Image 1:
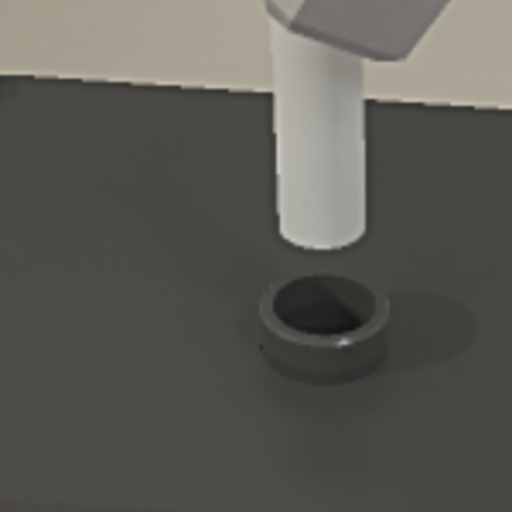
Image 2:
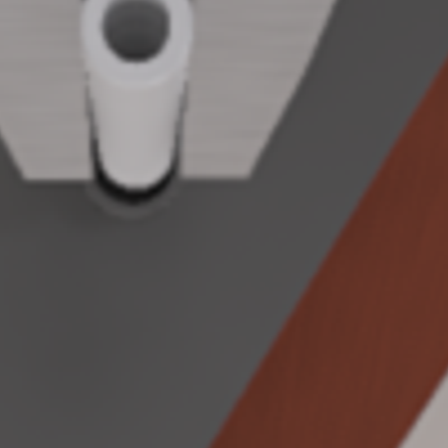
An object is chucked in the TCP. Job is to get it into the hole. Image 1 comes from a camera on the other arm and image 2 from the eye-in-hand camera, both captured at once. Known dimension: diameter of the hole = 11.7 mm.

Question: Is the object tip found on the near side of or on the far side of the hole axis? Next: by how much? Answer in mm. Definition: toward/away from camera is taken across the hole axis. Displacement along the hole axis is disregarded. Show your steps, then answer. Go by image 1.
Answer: Leading end at [322, 226], hole at [324, 304]
Gap along the axis ≈ 10.7 mm
Pushed straight in, it lands at [323, 305]
Its miss has a component of 0.5 px to the near side
Scale that way ≈ 5.23 px/mm
Offset = 0.5 / 5.23 = 0.1 mm
So: 0.1 mm to the near side
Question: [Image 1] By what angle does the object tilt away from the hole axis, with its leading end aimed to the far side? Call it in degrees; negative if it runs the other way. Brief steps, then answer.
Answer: If it were straight, the object would be seen about 56° from end-on
It's seen about 58° from end-on
Its rear end leans 58 - 56 = 2° to the far side, so its leading end points to the near side
So: -2
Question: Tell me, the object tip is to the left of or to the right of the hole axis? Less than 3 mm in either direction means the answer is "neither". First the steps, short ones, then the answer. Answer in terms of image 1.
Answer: Leading end at [322, 226], hole at [324, 304]
Gap along the axis ≈ 10.7 mm
Pushed straight in, it lands at [323, 305]
Its miss has a component of 1.8 px left
Scale that way ≈ 8.93 px/mm
Offset = 1.8 / 8.93 = 0.2 mm
So: neither
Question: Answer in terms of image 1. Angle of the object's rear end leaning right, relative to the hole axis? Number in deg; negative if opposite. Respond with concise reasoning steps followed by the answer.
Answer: Leading end at [322, 226]
20 mm back along its center line: [318, 60]
If it were straight, that would be at [321, 64]
The difference has a component of 3.7 px left
At about 9.74 px/mm, that's 3.7 / 9.74 = 0.4 mm
Its rear end leans asin(0.4 / 20) = 1° that way, so its leading end points right
So: -1
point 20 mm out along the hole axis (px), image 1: [324, 152]
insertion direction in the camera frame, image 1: [-0.08, 0.76, 0.64]
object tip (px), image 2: [136, 147]
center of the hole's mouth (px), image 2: [132, 159]
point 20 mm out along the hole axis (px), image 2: [139, 132]
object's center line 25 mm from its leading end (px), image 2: [136, 107]
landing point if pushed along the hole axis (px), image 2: [132, 161]
